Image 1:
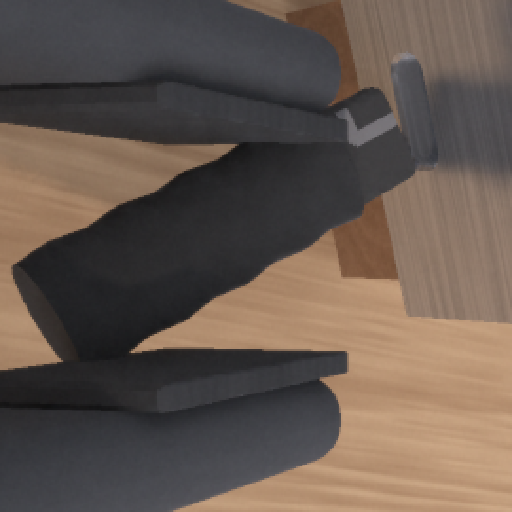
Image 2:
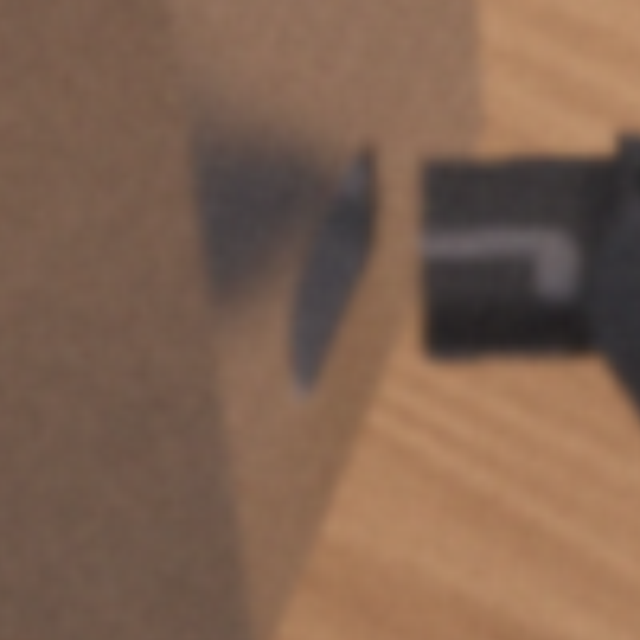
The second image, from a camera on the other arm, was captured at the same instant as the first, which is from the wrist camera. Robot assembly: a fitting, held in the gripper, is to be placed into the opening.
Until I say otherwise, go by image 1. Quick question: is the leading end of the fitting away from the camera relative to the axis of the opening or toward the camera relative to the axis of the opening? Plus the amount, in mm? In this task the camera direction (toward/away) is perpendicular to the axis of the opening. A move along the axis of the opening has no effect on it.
Away, 0.4 mm
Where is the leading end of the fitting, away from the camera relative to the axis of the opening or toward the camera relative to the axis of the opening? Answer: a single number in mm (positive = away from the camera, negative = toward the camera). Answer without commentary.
0.4
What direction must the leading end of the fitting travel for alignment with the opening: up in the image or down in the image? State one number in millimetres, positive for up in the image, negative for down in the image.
1.4
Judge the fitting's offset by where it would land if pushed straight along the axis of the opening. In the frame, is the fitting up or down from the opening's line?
It's down from the line in the frame.
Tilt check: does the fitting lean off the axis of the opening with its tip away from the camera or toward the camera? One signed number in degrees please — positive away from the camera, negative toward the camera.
-2
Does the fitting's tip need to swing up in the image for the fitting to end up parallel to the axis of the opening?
No
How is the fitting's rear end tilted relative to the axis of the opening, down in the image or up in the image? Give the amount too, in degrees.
Down, 15 degrees
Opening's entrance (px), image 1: [414, 112]
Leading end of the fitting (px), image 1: [391, 131]
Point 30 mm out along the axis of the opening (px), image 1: [148, 167]
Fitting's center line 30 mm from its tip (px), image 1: [145, 267]
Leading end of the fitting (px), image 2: [419, 259]
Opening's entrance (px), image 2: [336, 266]
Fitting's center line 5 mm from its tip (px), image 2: [543, 255]
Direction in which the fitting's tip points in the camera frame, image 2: [-0.99, 0.03, -0.10]
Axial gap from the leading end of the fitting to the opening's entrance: 3.0 mm
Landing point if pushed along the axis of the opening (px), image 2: [346, 250]
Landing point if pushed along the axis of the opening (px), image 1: [415, 126]
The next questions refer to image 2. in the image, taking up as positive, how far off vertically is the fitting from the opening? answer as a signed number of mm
+0.7 mm
